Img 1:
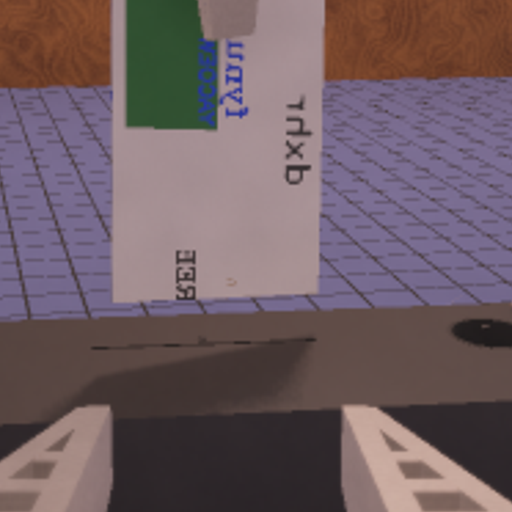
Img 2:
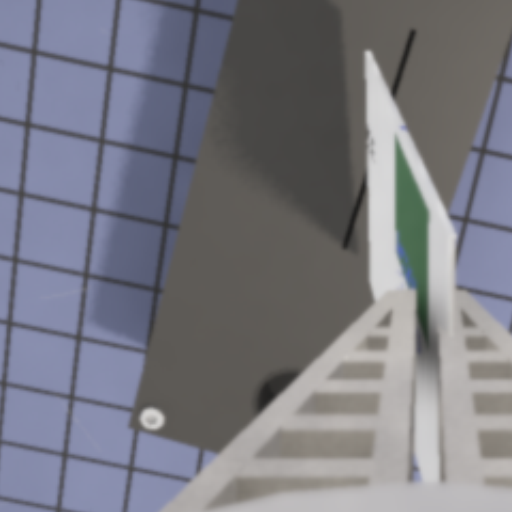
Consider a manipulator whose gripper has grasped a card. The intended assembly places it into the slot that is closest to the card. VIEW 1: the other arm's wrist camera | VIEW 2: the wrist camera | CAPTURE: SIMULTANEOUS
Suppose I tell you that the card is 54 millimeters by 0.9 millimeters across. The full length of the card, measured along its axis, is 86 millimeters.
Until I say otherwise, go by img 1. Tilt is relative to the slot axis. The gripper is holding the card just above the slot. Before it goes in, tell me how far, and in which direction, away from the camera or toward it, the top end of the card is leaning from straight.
13 degrees, away from the camera
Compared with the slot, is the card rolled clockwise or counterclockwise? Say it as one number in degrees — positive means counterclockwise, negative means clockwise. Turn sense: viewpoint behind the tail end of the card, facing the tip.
18
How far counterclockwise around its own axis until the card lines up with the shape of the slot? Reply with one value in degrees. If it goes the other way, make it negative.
-18
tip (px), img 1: (219,298)
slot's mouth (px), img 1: (204,344)
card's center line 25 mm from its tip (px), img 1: (220,192)
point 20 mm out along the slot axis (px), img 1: (205,265)
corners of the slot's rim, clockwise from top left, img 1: (95,347), (310,339), (311,340), (95,349)
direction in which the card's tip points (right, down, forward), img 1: [-0.01, 0.99, 0.11]
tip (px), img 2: (370,172)
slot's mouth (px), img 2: (377,143)
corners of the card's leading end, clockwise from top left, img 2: (365,57), (370,57), (374,276), (370,276)
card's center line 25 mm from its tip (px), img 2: (386,221)
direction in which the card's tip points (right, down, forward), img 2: [-0.18, -0.40, 0.90]
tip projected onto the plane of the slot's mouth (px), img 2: (374,157)
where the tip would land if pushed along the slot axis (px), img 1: (218,343)
